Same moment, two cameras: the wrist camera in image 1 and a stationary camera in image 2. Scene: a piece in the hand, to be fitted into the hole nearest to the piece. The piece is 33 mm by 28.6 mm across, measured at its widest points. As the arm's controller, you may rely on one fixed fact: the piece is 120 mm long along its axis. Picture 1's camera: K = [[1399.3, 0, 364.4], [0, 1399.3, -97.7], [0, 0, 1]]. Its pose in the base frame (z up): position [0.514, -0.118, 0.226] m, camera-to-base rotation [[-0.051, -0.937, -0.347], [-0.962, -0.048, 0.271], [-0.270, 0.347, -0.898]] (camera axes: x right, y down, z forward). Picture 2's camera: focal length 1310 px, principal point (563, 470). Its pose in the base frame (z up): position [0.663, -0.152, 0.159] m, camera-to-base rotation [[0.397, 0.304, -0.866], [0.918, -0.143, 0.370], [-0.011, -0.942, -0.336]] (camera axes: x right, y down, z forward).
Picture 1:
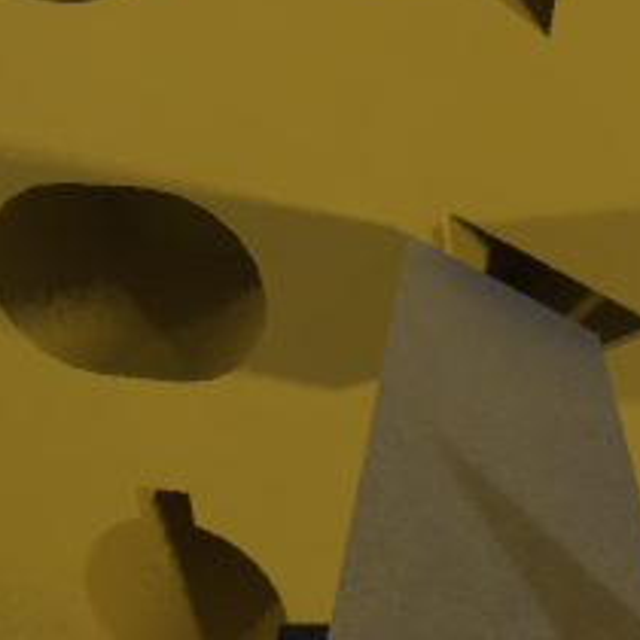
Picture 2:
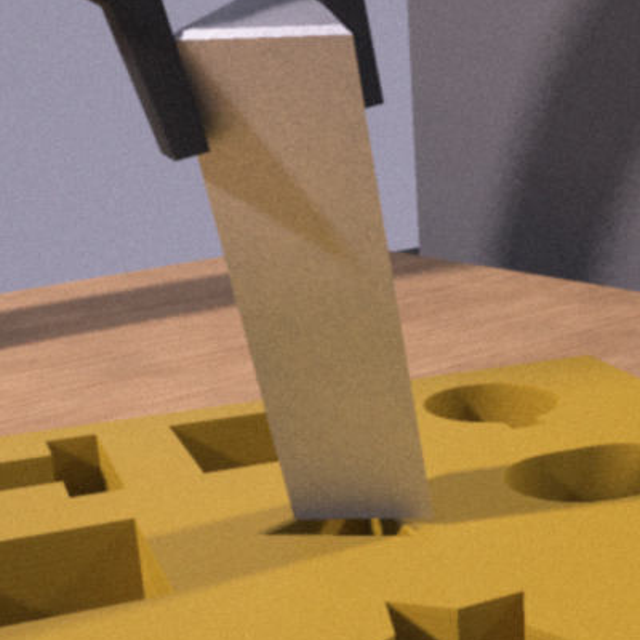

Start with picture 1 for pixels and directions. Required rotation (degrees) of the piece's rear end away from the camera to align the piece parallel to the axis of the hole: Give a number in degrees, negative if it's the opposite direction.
+21.9
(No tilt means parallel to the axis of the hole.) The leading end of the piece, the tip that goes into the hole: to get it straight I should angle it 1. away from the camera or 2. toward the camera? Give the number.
2
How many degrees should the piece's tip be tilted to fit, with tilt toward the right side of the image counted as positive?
5.8°
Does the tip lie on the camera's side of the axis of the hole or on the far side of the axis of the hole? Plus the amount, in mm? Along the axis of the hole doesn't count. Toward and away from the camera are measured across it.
far side, 2.7 mm
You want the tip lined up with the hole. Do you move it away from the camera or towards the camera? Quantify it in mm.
towards, 2.7 mm
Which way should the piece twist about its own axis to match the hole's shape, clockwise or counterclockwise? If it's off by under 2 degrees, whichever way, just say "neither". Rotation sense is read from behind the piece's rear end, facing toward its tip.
neither
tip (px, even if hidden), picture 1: (475, 334)
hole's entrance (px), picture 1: (520, 316)
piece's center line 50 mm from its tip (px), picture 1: (473, 469)
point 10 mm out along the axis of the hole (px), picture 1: (509, 356)
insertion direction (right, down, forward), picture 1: [0.27, -0.35, 0.90]
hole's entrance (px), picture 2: (346, 517)
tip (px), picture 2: (370, 494)
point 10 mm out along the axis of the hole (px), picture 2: (344, 478)
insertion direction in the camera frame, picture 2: [0.01, 0.94, 0.34]
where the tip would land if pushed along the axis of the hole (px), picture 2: (371, 512)
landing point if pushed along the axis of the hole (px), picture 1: (480, 316)
